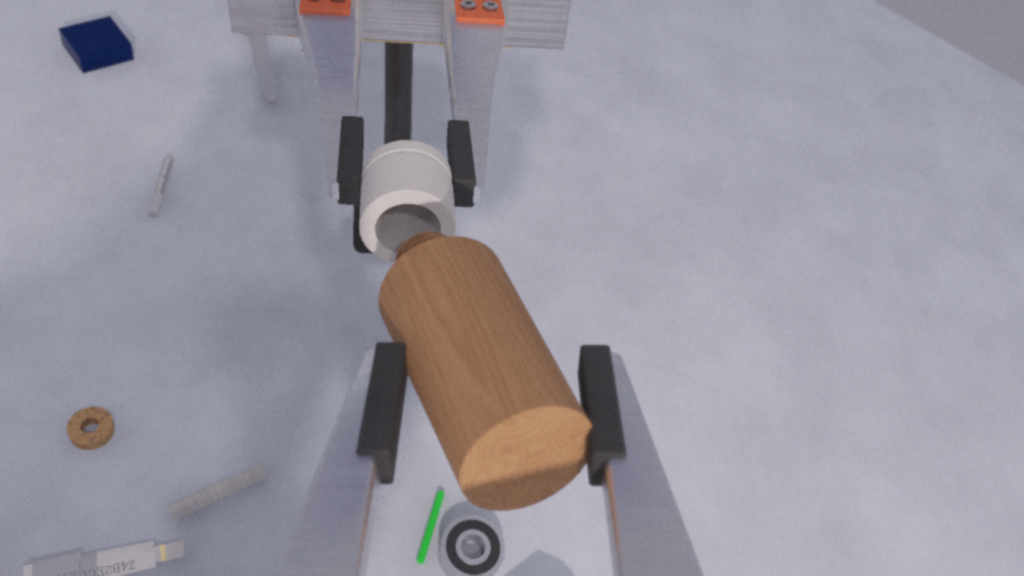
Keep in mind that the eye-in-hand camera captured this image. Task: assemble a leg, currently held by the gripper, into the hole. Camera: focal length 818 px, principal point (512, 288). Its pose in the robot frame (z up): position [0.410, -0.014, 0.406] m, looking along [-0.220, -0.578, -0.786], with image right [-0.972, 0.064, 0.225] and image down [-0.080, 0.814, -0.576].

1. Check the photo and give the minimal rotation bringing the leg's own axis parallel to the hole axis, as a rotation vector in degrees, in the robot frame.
[-9, 2, -13]
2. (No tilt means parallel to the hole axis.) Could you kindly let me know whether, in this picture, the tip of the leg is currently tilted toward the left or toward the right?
The tip is tilted toward the left.
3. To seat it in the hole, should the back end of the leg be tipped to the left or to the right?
left
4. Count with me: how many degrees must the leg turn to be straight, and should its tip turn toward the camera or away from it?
7 degrees, toward the camera.
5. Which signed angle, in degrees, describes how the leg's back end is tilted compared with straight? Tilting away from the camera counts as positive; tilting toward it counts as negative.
-7°
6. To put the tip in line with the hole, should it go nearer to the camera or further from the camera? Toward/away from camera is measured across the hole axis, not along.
nearer
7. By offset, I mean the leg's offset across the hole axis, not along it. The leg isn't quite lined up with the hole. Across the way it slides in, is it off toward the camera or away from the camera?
away
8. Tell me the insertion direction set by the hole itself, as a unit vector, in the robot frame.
[0.00, -0.98, -0.19]
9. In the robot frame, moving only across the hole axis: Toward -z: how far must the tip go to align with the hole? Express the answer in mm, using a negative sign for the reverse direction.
-1.2
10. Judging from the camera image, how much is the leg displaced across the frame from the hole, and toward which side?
4.0 mm toward the right
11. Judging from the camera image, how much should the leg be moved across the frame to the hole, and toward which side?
4.0 mm toward the left
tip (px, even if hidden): (424, 256)
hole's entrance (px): (408, 229)
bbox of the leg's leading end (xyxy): [396, 231, 452, 280]
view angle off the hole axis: 40°
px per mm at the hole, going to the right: 3.9
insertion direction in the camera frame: [-0.11, -0.69, 0.72]
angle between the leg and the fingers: 20°
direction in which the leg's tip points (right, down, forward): [-0.35, -0.57, 0.74]
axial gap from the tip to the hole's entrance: 8.5 mm
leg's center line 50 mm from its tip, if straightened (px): (431, 416)
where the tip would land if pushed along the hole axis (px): (423, 234)
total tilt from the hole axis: 16°
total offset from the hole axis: 4.4 mm
